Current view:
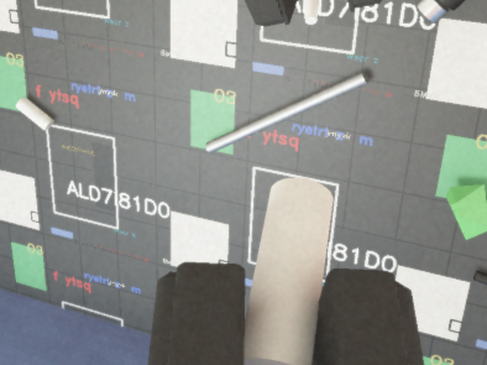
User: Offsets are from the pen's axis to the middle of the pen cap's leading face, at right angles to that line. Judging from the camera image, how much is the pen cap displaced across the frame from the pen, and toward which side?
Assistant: 1 mm toward the left
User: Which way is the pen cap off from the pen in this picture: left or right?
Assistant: left
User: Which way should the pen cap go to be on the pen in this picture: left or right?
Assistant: right
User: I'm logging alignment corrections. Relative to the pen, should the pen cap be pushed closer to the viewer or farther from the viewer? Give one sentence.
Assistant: It should be pushed closer to the viewer.
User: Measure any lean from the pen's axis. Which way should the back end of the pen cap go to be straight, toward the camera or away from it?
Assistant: Away from the camera, by 9°.
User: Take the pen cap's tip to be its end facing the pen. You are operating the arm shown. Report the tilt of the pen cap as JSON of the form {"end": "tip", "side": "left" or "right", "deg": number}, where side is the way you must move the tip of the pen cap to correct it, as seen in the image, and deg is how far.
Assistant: {"end": "tip", "side": "left", "deg": 7}
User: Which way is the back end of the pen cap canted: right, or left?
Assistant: It's canted left.
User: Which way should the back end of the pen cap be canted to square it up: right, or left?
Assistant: It should be canted right.
